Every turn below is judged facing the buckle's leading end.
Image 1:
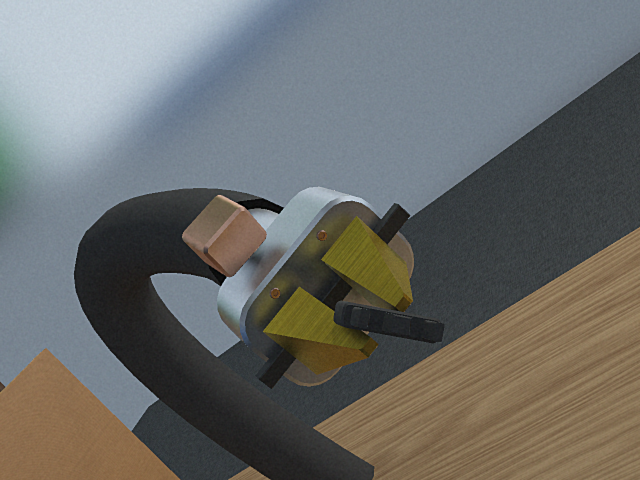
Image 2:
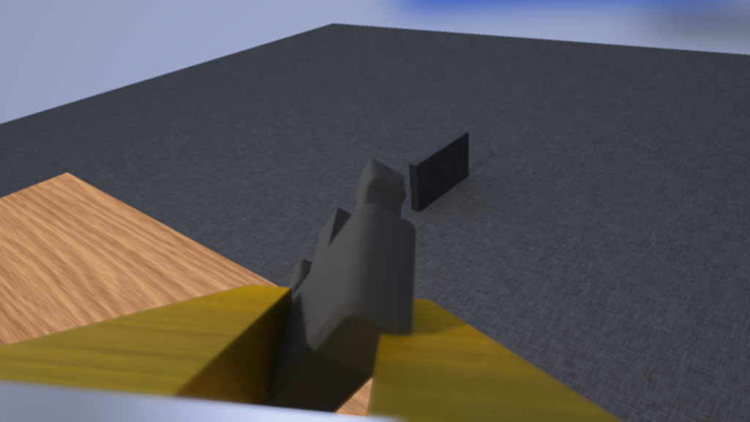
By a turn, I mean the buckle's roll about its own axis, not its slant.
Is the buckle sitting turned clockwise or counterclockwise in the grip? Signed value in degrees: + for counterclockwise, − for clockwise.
29
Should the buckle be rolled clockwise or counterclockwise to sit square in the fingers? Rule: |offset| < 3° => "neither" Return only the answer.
clockwise
